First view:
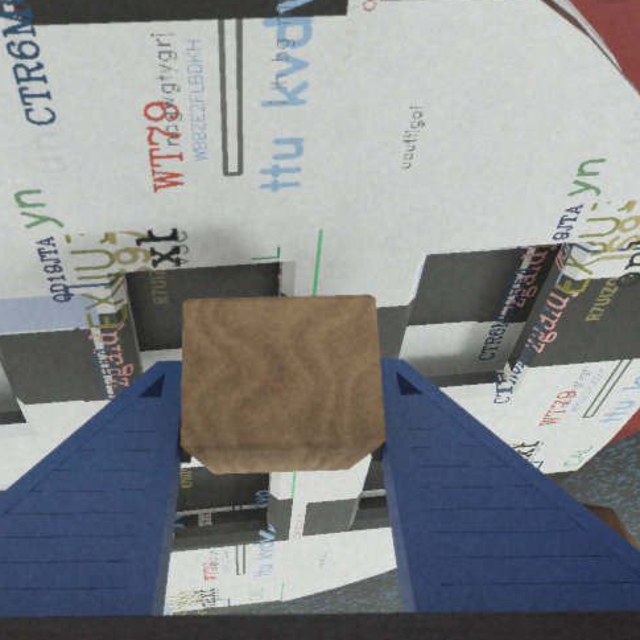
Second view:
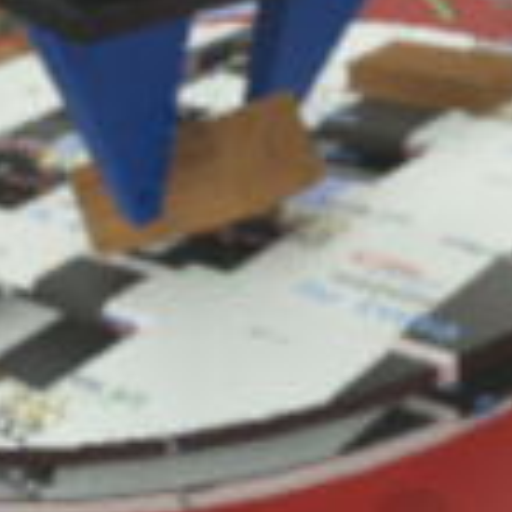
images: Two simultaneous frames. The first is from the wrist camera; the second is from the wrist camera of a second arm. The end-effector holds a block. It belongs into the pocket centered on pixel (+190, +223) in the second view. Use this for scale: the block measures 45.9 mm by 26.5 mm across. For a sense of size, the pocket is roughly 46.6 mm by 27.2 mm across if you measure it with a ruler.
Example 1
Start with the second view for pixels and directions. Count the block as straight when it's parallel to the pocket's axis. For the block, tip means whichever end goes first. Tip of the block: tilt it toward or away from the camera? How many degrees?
Away, 19°
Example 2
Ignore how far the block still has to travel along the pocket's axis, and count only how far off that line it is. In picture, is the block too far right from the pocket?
Yes
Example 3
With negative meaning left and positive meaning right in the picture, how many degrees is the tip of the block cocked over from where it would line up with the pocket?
12°
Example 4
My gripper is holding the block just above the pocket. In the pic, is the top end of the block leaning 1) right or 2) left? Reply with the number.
2
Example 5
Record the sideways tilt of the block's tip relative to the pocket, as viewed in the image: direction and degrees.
Right, 12°
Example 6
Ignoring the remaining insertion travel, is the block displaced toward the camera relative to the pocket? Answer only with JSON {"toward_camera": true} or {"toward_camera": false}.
{"toward_camera": true}
